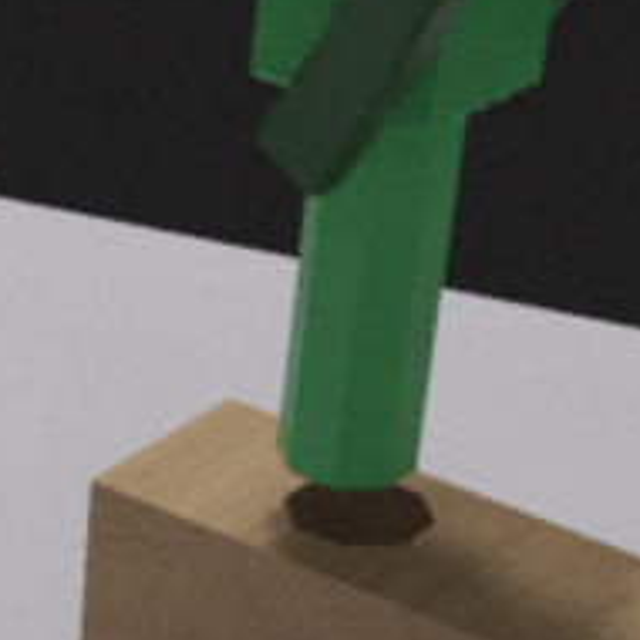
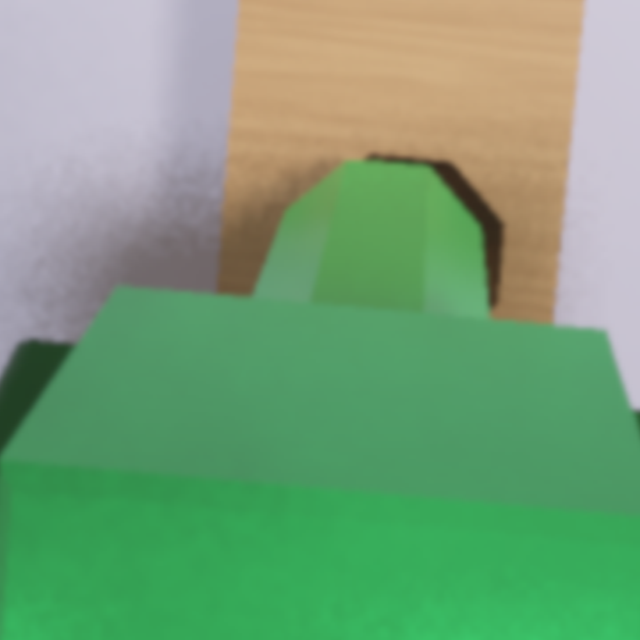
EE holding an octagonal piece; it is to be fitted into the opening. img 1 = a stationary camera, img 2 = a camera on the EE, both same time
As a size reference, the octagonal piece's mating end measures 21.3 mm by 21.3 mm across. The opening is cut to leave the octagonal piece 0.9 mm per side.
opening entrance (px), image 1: (359, 510)
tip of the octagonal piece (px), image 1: (345, 463)
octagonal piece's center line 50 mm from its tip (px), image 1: (383, 174)
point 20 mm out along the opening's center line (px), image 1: (370, 400)
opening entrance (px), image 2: (402, 254)
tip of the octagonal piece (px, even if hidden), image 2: (380, 254)
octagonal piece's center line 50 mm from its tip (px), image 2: (355, 441)
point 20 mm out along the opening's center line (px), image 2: (388, 309)
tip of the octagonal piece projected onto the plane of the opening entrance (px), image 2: (386, 233)
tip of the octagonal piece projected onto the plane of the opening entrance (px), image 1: (340, 510)
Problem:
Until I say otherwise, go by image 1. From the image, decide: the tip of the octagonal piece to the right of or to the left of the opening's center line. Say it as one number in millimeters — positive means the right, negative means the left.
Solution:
-3.0
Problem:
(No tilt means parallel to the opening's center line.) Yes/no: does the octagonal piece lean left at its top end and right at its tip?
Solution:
no
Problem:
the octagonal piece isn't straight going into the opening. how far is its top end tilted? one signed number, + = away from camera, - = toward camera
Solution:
+2.6°
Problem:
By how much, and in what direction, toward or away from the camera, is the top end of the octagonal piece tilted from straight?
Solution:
2.6° away from the camera
